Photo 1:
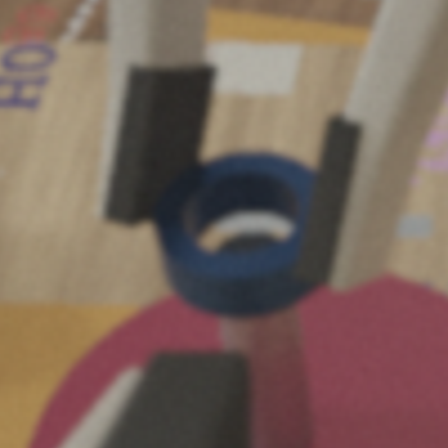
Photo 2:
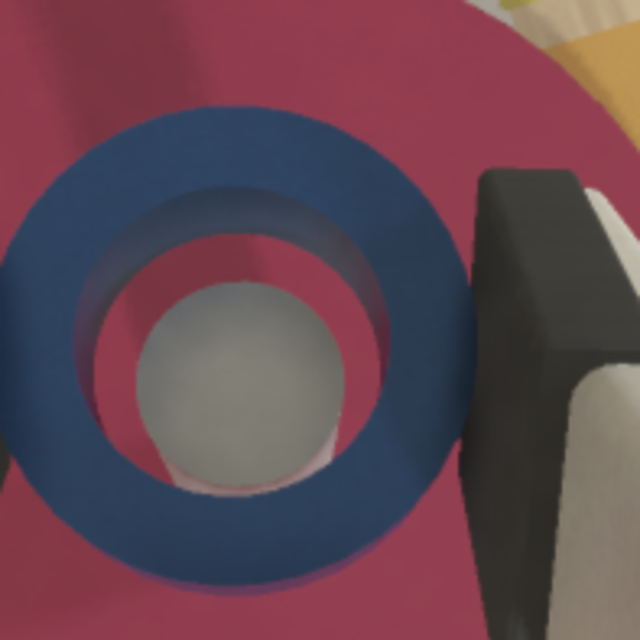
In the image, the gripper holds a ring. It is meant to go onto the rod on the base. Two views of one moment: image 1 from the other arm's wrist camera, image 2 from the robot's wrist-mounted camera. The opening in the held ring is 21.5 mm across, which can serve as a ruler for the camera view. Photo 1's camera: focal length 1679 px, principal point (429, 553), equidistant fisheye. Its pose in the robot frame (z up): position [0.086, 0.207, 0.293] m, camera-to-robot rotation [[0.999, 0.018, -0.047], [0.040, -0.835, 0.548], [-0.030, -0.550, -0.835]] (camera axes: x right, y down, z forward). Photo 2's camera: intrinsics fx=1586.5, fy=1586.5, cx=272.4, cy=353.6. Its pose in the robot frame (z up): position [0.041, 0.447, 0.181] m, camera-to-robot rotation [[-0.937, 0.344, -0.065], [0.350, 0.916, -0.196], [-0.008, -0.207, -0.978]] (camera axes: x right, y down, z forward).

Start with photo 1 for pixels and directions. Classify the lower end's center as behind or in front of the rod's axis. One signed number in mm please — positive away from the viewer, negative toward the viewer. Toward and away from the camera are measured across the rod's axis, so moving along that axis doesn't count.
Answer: -0.5
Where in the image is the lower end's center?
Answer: (248, 254)
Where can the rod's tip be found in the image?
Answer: (250, 259)
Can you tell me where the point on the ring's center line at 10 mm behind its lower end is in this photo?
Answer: (243, 217)
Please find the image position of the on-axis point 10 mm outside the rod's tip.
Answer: (244, 222)
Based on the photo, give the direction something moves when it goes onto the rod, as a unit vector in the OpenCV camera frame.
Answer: [0.03, 0.55, 0.83]
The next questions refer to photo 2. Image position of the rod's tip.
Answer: (240, 382)
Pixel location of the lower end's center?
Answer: (236, 371)
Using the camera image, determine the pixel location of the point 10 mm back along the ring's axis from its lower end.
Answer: (232, 343)
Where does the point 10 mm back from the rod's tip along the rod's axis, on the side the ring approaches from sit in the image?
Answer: (236, 355)
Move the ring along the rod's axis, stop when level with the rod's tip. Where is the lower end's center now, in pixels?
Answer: (237, 376)
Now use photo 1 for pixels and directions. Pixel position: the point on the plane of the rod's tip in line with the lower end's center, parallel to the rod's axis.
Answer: (250, 261)
